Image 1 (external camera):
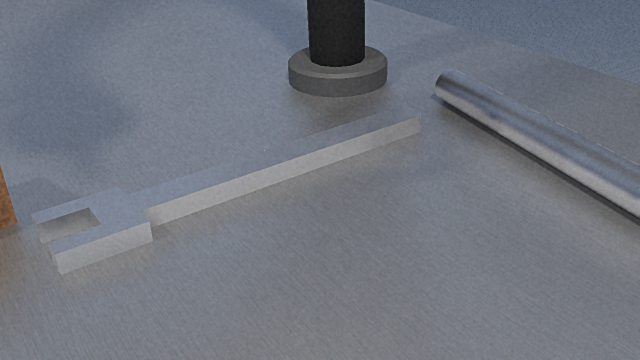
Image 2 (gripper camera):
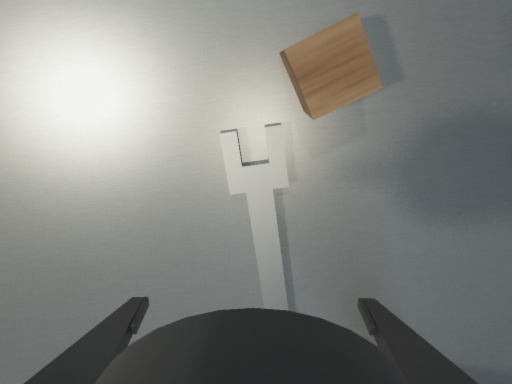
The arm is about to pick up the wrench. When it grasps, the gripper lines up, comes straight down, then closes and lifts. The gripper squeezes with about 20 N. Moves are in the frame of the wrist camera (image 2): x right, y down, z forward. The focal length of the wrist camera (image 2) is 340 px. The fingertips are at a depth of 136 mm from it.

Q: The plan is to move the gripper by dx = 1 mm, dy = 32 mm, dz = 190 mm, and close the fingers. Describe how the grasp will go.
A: It's held firmly, and lifts cleanly.

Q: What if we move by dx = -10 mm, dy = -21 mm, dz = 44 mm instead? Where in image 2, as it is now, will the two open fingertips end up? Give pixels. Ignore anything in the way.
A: [155, 233] and [312, 234]

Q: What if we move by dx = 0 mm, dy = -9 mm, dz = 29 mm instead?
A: [168, 261] and [339, 262]

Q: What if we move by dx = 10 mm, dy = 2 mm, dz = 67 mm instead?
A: [200, 267] and [340, 268]

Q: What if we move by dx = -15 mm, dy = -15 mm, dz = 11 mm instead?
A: [121, 256] and [314, 258]
